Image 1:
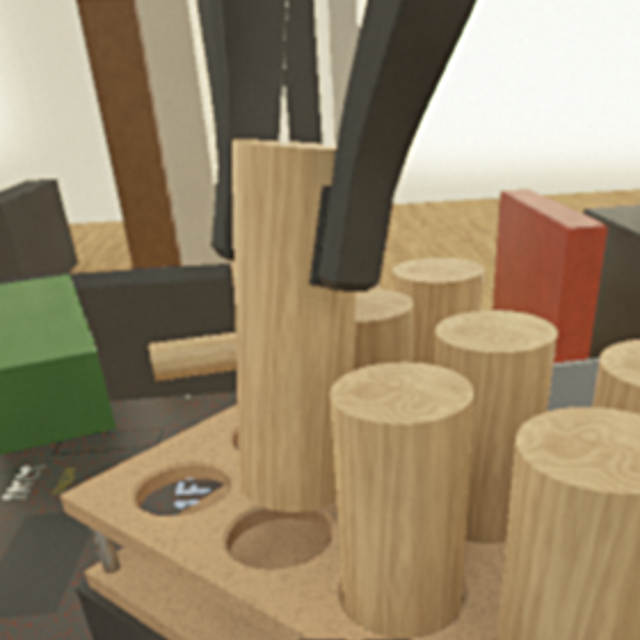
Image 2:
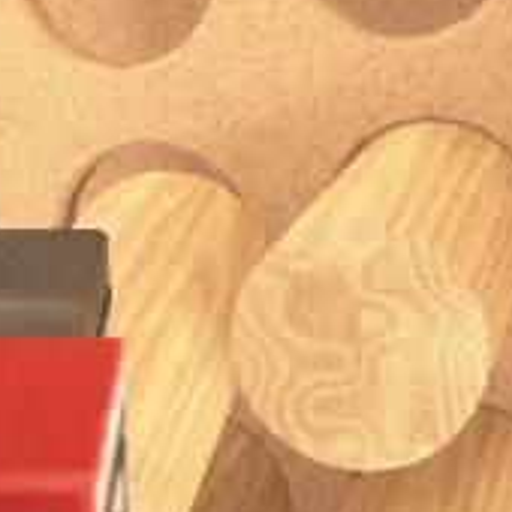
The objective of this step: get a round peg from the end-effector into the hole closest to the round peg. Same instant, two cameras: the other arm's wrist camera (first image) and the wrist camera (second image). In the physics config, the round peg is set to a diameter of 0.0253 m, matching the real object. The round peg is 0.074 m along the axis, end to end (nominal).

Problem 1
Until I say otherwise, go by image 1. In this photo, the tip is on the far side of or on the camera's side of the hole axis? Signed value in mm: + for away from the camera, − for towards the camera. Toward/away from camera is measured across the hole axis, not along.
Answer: 3
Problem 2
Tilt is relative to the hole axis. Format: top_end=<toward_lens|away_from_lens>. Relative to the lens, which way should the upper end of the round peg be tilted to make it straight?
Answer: top_end=toward_lens
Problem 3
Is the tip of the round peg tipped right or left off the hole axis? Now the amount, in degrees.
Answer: 6° left
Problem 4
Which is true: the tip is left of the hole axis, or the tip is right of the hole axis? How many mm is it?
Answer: 5 mm right
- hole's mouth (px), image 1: (279, 532)
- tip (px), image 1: (293, 484)
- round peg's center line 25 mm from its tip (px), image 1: (295, 386)
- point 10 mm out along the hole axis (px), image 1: (275, 498)
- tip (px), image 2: (171, 272)
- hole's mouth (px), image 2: (154, 246)
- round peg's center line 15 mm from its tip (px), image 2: (147, 312)
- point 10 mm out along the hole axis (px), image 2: (129, 267)
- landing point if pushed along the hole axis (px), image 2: (197, 248)
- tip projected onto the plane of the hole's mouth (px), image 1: (297, 521)
